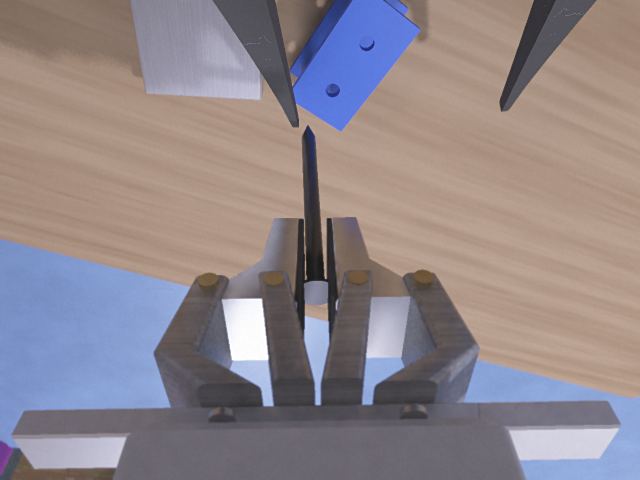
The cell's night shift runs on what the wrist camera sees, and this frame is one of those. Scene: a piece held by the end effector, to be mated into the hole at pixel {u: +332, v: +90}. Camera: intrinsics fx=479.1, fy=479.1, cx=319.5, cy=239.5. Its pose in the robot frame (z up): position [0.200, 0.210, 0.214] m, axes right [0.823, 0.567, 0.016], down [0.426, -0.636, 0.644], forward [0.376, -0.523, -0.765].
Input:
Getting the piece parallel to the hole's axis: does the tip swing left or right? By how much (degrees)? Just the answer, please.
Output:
1 deg right
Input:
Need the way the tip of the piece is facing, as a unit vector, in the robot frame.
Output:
[-0.10, 0.10, -0.99]
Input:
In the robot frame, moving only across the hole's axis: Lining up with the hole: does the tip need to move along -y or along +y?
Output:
+y
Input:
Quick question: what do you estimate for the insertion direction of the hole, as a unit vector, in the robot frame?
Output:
[0.00, 0.00, -1.00]
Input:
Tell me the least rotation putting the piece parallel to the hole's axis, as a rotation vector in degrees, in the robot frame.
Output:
[-6, -6, 0]
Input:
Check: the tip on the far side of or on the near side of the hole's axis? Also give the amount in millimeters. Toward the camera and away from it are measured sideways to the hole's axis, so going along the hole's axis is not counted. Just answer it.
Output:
8.2 mm to the far side
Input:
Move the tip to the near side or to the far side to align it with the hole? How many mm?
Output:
8.2 mm to the near side
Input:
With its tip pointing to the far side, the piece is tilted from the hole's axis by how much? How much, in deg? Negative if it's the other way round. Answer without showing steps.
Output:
-8
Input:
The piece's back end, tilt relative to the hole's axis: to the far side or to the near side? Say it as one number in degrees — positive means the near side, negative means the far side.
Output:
-8
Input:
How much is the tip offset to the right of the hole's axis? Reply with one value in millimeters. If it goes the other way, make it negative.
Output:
-10.2
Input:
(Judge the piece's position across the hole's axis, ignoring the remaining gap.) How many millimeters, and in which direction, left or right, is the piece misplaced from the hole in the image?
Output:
10.2 mm, left
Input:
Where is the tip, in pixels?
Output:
(307, 125)
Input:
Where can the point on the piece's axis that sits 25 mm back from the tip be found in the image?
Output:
(310, 167)
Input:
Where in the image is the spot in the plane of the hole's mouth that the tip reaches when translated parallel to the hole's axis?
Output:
(308, 111)
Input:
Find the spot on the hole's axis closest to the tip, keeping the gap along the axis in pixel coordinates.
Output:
(334, 104)
